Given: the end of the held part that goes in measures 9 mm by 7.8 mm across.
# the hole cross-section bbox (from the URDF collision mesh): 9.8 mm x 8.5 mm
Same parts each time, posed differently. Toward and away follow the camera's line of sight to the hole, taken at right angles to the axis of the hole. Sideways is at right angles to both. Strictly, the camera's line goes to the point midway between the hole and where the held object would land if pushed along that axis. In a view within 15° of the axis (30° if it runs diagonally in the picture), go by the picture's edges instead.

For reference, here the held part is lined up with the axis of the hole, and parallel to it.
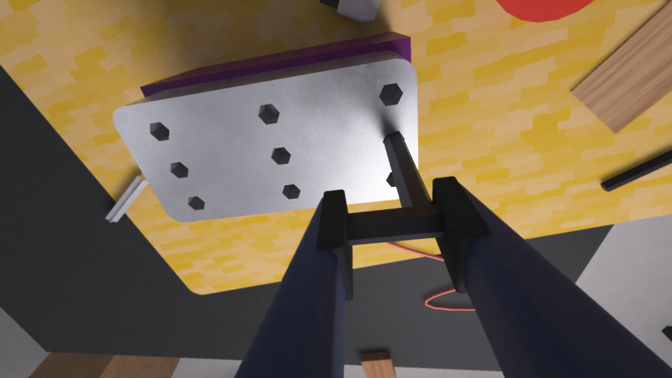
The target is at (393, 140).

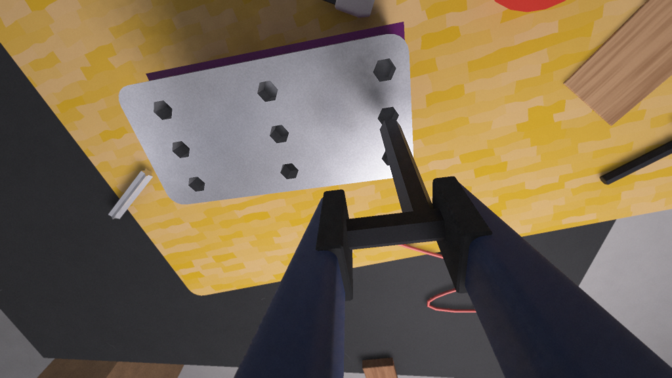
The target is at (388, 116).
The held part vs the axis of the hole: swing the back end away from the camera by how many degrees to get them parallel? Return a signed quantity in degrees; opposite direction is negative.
-11
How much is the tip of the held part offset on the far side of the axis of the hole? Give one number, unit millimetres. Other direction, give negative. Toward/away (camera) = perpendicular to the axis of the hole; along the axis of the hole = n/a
1.6
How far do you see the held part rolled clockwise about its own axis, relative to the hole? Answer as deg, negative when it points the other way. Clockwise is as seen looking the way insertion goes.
1
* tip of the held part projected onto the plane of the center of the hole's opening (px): (387, 121)
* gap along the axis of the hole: 9.9 mm

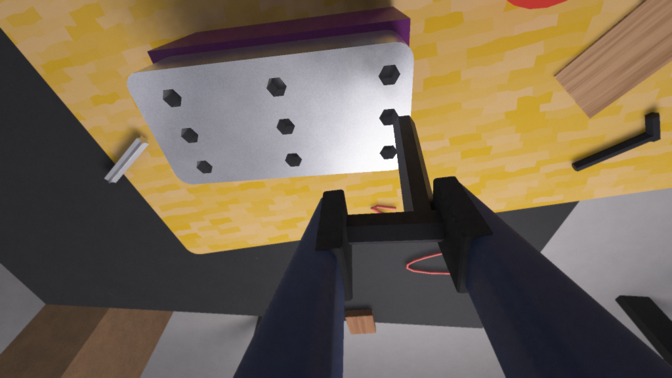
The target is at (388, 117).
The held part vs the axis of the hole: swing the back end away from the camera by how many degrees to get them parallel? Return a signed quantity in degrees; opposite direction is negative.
-2
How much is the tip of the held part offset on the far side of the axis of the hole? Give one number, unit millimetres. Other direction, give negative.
-3.8
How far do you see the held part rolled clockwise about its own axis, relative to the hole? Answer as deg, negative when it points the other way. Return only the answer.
-3
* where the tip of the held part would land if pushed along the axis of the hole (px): (397, 106)
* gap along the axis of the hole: 19.5 mm

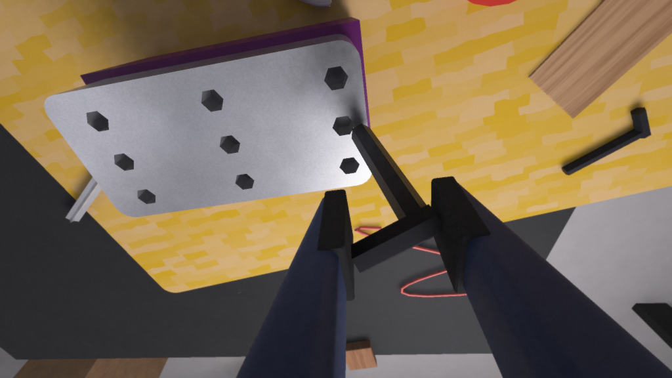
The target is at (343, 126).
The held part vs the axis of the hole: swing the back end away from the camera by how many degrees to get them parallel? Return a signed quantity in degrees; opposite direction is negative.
-7
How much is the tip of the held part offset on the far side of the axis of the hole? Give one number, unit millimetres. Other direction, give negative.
3.1
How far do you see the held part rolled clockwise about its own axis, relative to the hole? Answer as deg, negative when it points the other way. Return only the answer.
-19
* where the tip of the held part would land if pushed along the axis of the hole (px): (359, 129)
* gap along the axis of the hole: 3.1 mm

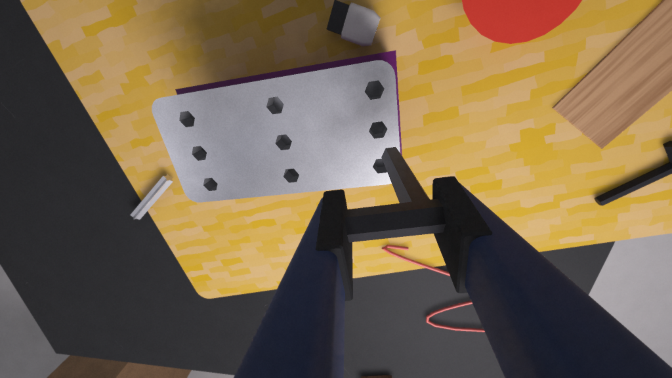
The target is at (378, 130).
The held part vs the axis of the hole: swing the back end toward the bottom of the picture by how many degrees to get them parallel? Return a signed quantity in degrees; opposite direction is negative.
1
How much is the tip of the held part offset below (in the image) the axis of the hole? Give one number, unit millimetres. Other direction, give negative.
6.5
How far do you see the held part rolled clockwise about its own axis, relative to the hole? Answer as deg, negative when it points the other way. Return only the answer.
0
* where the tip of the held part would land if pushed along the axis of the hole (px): (388, 142)
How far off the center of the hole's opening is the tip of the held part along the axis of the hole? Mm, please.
Hard to tell when looking along the axis: about 20 to 36 mm. A look from the side would help.

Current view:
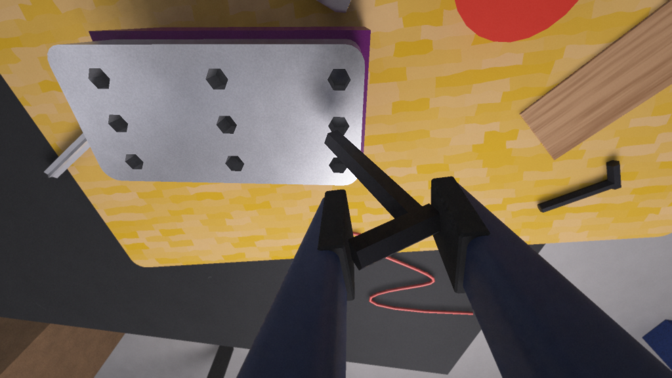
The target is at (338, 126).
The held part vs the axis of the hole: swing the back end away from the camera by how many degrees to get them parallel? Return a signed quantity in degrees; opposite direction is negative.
-1
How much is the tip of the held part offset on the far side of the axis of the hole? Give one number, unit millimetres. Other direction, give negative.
2.2
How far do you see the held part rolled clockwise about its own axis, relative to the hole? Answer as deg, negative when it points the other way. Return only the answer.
-9
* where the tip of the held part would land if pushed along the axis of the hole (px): (334, 130)
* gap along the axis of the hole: 11.0 mm

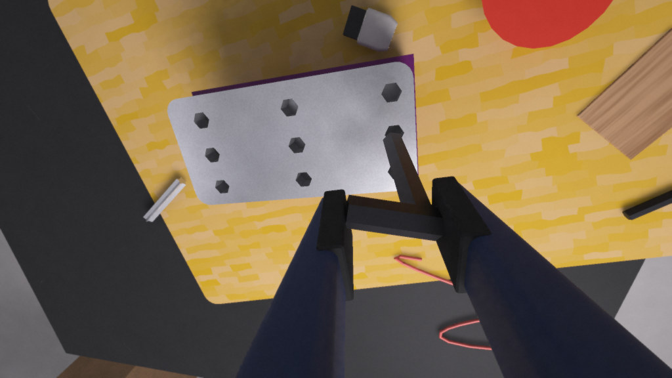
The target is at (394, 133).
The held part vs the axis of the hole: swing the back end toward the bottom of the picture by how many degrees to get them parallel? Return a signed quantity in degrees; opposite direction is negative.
-9
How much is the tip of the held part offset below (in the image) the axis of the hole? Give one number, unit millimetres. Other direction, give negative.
-0.6
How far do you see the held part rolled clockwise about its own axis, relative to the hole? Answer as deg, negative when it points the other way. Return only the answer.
18
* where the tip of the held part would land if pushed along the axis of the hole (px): (391, 132)
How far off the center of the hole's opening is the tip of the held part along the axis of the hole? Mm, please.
Hard to tell when looking along the axis: about 17 to 32 mm. A look from the side would help.

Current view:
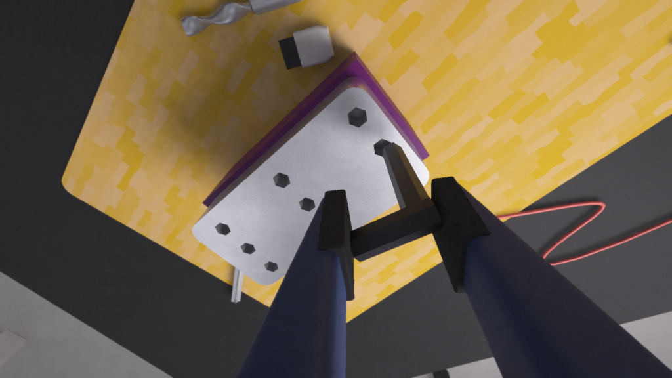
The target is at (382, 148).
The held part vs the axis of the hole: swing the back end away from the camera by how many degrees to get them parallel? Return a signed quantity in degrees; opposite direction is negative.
4
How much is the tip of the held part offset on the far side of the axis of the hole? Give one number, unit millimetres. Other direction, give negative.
-1.7
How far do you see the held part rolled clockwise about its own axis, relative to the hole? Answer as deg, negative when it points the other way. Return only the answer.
11
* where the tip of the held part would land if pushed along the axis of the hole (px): (388, 142)
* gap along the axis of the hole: 11.2 mm
